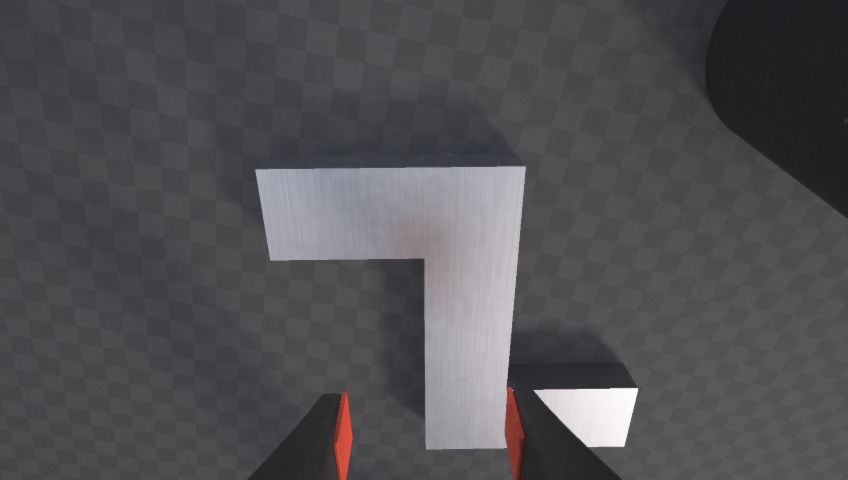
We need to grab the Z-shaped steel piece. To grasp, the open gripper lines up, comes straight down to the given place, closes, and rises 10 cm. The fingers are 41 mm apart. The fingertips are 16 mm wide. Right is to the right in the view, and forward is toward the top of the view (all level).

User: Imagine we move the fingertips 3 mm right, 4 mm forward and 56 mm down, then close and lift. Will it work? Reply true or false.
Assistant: false

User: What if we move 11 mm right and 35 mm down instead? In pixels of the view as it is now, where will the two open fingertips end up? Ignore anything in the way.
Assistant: (396, 333) and (519, 330)

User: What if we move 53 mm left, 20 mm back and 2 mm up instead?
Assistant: (162, 475) and (310, 471)

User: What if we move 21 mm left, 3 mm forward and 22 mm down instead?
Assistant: (288, 352) and (424, 348)

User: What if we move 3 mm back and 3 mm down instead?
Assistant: (352, 413) and (502, 409)

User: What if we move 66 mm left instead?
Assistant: (97, 417) and (254, 413)

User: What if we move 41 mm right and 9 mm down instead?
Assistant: (499, 389) and (644, 385)
